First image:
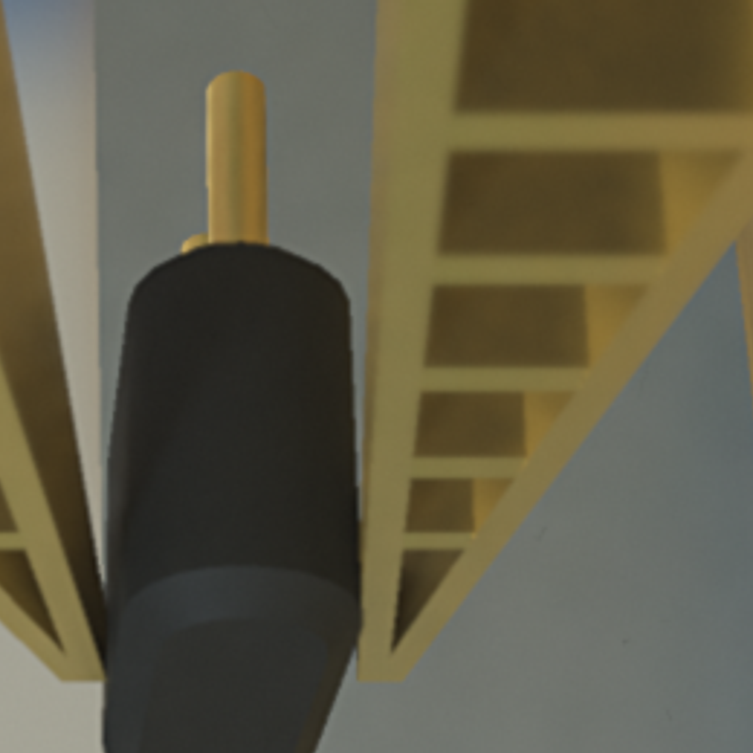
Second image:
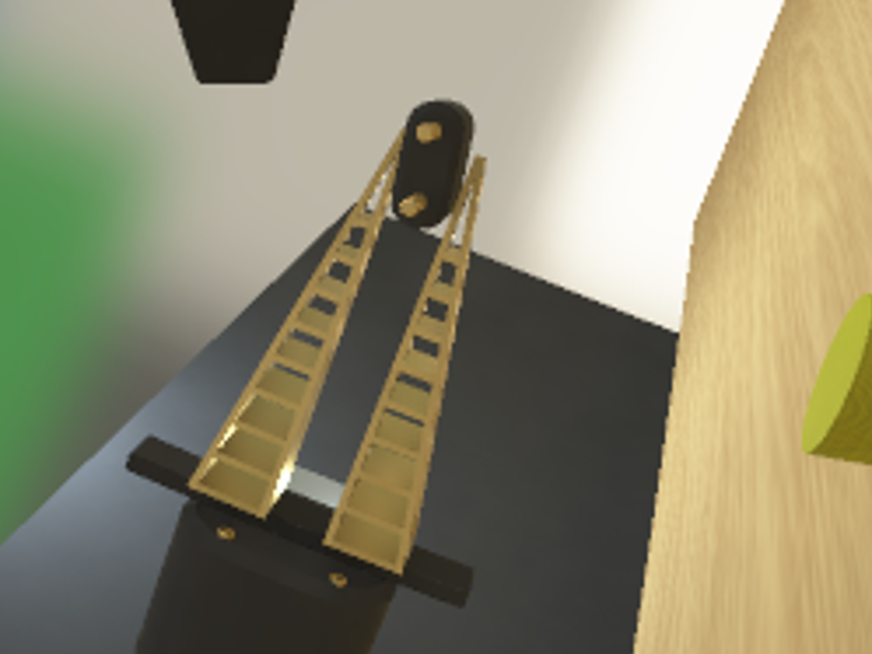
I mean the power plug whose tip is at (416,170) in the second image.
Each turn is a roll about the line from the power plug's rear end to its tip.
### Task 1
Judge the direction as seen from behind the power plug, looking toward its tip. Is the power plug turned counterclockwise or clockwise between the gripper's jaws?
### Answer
clockwise
